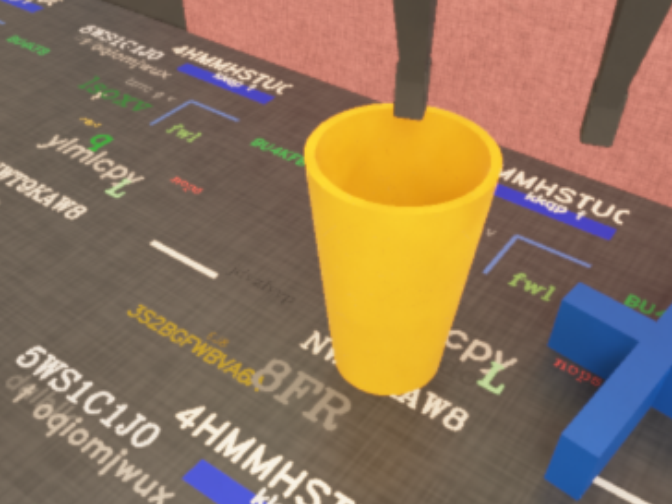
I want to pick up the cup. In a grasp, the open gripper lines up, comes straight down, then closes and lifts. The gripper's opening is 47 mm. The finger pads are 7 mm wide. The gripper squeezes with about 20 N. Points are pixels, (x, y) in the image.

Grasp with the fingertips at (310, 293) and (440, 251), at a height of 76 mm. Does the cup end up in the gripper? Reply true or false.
false
